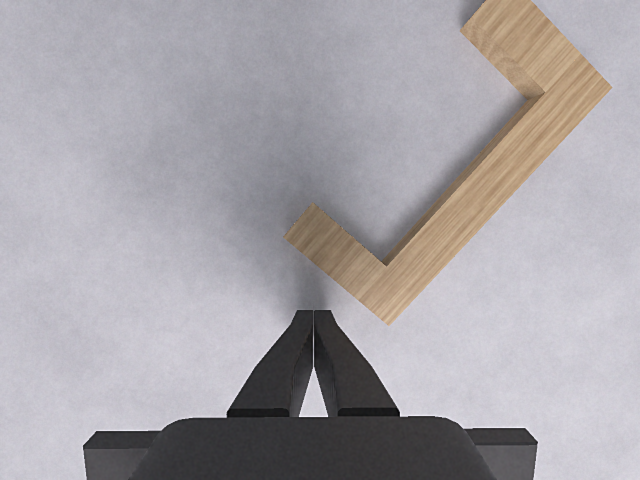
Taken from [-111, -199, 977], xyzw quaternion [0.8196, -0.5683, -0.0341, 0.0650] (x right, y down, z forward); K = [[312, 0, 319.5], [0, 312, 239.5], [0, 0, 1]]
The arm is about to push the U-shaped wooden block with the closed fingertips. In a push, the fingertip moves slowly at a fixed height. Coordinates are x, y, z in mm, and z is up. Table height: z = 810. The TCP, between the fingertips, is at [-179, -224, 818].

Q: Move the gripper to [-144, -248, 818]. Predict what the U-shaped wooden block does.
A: It slides along with almost no turn.

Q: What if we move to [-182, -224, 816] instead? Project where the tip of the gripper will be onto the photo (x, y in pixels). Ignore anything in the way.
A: [311, 334]

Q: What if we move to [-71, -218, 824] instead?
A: [381, 128]

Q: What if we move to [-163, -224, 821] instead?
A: [324, 306]

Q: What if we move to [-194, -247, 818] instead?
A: [343, 368]

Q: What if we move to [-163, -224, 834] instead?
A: [325, 316]
